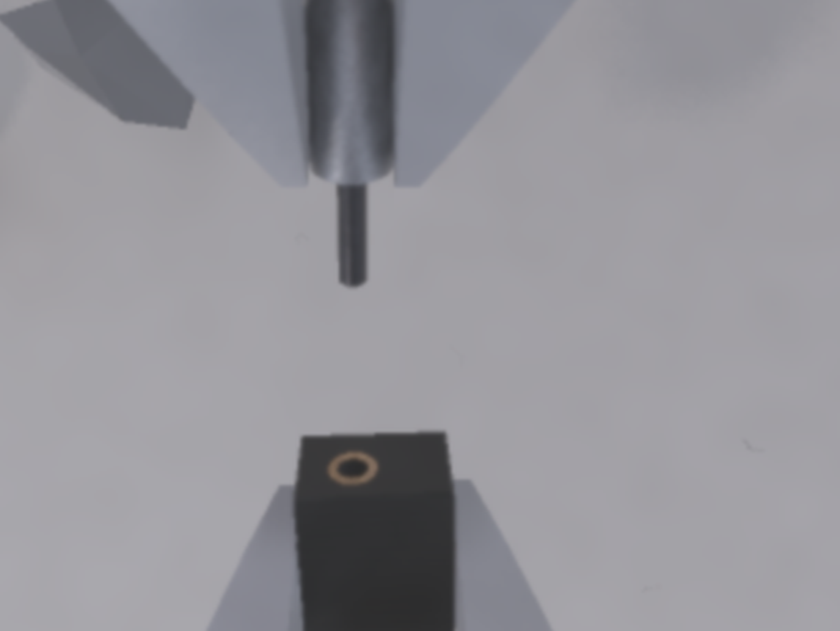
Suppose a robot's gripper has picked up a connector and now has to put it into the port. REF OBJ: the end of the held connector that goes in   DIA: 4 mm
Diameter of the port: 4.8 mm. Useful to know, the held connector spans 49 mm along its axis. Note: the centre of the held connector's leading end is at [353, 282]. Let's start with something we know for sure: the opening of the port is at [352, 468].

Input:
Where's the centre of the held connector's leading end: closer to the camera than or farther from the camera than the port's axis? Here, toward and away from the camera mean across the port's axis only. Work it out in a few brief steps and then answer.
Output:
Tip at [353, 282], port at [352, 468]
Gap along the axis ≈ 28.4 mm
Pushed straight in, it lands at [361, 456]
Its miss has a component of 11.8 px farther from the camera
Scale that way ≈ 4.29 px/mm
Offset = 11.8 / 4.29 = 2.8 mm
Answer: farther

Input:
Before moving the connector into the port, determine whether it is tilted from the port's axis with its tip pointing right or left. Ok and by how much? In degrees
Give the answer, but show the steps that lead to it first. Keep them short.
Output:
Tip at [353, 282]
30 mm back along its center line: [350, 76]
If it were straight, that would be at [342, 65]
The difference has a component of 7.2 px right
At about 8.12 px/mm, that's 7.2 / 8.12 = 0.9 mm
Its rear end leans asin(0.9 / 30) = 2° that way, so its tip points left
Answer: 2 degrees left

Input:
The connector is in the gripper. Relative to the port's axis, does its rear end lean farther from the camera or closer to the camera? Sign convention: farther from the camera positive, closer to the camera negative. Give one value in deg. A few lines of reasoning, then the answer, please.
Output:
If it were straight, the connector would be seen about 65° from end-on
It's seen about 56° from end-on
Its rear end leans 65 - 56 = 9° closer to the camera, so its tip points farther from the camera
Answer: -9
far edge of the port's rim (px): [352, 458]
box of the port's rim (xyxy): [336, 458, 369, 479]
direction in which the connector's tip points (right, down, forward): [0.00, 0.88, 0.48]
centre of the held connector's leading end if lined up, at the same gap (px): [343, 291]
